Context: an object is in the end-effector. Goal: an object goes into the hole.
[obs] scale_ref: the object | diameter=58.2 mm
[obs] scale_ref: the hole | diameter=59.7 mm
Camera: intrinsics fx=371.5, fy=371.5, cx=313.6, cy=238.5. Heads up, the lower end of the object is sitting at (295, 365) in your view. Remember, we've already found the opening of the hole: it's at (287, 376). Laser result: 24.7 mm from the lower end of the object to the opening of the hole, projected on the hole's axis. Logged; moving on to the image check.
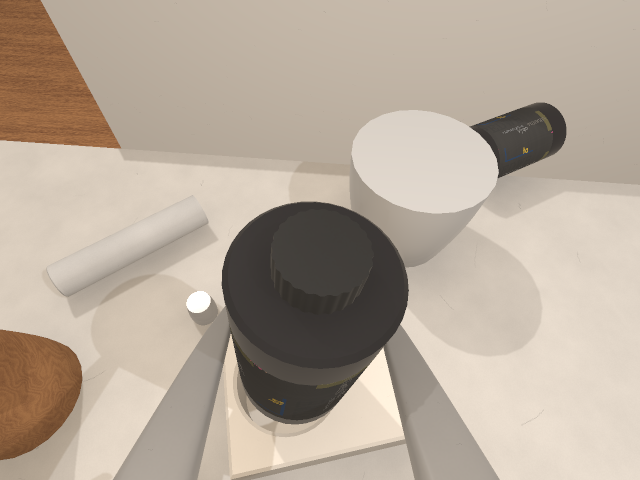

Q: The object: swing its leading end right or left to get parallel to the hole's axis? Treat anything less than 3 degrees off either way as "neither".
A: right

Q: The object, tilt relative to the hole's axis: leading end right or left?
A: left

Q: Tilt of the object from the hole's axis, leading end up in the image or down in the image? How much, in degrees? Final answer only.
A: 0 degrees

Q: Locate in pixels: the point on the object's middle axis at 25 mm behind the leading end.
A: (298, 350)

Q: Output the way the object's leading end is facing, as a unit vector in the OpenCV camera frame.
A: [-0.11, 0.56, 0.82]

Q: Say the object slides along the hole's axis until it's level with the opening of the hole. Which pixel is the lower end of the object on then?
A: (296, 376)

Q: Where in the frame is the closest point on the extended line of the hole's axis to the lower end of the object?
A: (284, 365)

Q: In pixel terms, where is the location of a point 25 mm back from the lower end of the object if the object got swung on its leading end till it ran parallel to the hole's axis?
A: (293, 351)
